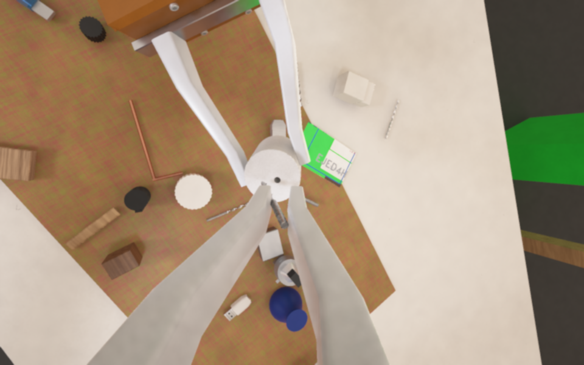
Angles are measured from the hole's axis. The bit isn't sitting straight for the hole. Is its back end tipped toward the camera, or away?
Toward

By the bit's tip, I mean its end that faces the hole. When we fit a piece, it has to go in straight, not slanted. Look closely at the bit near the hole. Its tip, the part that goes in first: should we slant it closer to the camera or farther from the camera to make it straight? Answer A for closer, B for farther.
A

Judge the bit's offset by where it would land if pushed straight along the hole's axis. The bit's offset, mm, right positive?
-7.3 mm

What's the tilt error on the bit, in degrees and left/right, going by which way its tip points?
15.7° left

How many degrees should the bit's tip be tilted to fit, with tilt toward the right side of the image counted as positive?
15.7°
